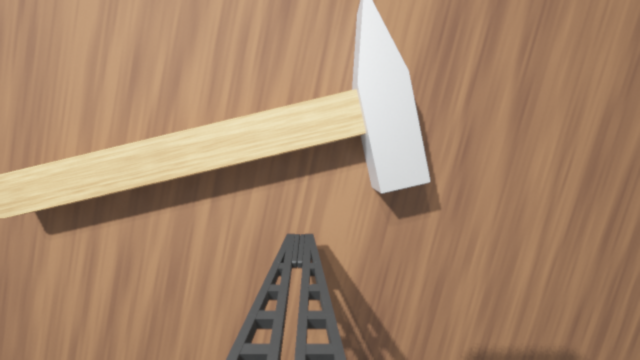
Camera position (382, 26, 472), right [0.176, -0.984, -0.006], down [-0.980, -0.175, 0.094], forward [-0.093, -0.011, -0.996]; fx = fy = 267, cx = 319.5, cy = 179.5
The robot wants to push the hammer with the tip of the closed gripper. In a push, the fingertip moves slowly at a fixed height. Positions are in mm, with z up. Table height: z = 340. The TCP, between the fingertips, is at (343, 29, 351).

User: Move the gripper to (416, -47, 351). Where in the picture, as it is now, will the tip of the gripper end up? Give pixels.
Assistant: (498, 108)

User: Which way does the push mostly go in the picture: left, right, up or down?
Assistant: right

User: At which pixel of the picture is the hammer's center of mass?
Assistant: (358, 119)

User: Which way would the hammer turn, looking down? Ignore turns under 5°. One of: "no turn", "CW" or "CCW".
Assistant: CCW
